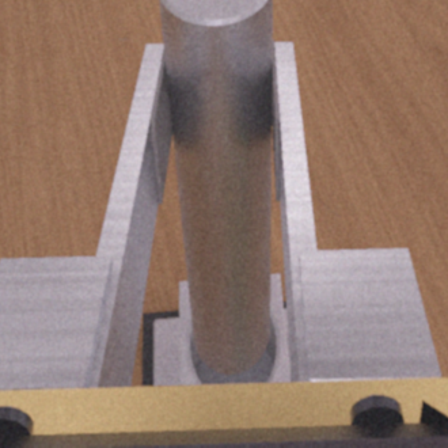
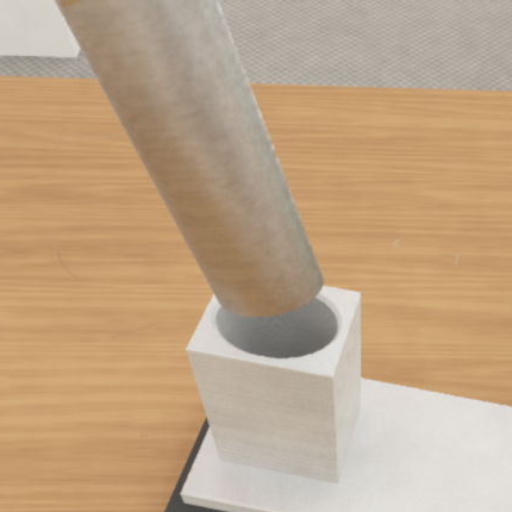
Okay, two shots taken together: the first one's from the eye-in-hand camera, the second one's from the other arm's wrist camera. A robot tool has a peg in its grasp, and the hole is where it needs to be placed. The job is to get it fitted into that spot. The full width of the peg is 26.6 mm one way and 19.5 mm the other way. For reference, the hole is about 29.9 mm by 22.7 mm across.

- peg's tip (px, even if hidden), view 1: (231, 327)
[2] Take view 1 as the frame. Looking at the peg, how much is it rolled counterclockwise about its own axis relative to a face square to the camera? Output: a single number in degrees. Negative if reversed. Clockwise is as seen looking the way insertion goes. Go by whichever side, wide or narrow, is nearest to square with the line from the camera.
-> -3
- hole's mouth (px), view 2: (276, 318)
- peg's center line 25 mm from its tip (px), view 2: (227, 196)
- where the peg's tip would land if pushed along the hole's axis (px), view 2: (274, 318)
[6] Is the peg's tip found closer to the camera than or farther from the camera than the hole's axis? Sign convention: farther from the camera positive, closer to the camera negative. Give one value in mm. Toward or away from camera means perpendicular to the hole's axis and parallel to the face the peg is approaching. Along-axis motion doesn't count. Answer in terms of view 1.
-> 0.5
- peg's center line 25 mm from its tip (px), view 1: (228, 264)
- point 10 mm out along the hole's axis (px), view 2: (272, 288)
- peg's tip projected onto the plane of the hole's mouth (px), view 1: (233, 339)
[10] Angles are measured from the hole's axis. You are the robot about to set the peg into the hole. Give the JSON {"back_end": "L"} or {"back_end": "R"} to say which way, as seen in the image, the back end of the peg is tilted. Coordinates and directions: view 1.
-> {"back_end": "R"}
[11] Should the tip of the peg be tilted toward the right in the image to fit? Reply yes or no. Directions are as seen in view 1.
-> yes
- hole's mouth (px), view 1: (233, 341)
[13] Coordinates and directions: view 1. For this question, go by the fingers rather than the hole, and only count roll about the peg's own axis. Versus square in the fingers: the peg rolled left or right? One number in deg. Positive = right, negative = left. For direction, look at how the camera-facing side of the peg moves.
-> 0
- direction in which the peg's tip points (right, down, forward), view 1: [-0.01, 0.79, 0.62]
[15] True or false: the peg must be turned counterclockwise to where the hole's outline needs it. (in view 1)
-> True
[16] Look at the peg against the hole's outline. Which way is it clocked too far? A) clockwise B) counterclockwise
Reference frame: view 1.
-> A
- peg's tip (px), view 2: (270, 289)
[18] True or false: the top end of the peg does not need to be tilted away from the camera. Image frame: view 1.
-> True
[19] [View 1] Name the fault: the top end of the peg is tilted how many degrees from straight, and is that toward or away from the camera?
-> 15 degrees away from the camera
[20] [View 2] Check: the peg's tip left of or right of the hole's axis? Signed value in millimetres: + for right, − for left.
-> -0.5
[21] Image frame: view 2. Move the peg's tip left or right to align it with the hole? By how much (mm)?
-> 0.5 mm right
